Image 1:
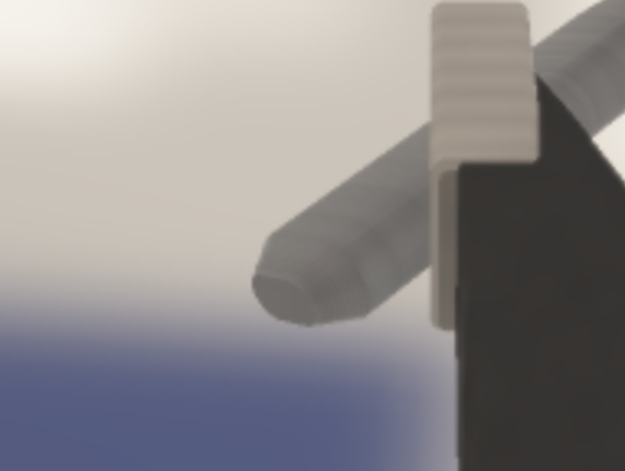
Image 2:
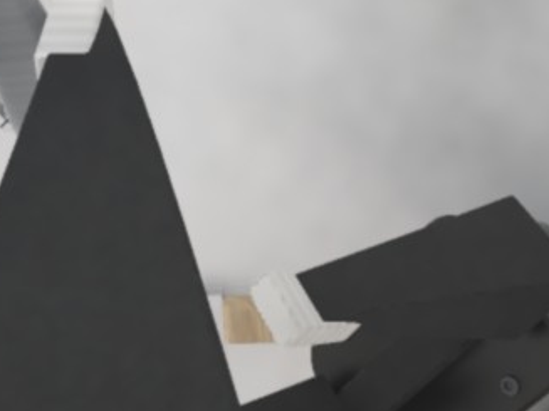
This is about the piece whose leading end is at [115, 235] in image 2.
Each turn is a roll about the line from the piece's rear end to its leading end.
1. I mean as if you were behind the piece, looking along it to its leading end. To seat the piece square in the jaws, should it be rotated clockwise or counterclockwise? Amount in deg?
4° clockwise

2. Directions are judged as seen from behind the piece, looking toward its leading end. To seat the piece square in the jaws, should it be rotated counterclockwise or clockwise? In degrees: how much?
4° clockwise
